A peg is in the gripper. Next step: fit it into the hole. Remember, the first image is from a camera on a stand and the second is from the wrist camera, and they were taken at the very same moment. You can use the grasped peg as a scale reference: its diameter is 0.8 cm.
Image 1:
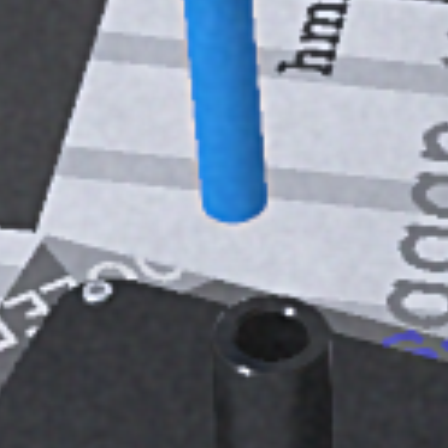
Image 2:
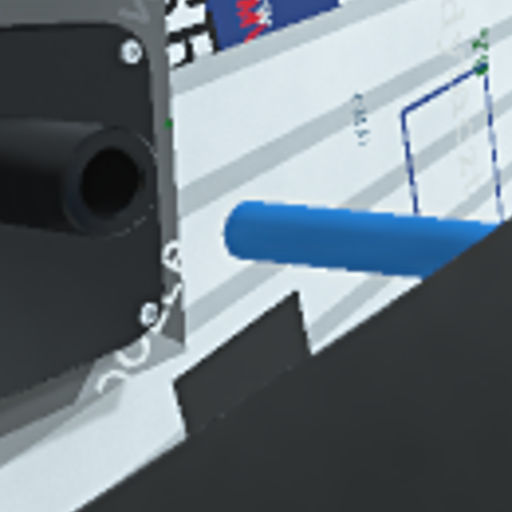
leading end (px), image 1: (235, 204)
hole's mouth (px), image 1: (272, 333)
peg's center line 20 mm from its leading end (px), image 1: (224, 81)
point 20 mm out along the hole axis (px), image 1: (270, 213)
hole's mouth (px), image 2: (113, 182)
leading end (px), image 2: (242, 229)
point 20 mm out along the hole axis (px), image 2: (239, 199)
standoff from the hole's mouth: 13.5 mm
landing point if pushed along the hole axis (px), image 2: (162, 218)
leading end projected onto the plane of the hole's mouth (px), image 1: (236, 284)

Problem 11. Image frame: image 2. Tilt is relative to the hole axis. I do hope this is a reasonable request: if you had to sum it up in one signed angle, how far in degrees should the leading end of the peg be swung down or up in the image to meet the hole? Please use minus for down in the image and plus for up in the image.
+2°

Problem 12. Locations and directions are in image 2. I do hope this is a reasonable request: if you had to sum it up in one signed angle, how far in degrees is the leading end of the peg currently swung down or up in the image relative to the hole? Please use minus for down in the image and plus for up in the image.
-2°

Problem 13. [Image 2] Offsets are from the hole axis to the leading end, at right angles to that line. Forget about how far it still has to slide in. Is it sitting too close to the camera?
No

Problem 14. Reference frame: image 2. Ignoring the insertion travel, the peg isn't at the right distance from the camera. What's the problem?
It's too far from the camera.

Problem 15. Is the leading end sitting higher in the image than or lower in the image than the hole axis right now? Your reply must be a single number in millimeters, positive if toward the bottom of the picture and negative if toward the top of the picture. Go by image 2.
+3.9

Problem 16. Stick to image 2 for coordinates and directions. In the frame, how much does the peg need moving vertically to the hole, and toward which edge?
3.9 mm, toward the top edge

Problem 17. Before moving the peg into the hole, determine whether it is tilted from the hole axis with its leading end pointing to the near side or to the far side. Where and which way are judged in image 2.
near side

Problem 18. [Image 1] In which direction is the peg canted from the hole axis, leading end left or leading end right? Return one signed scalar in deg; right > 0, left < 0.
+2

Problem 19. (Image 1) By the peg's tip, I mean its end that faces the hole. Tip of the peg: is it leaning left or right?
Right.
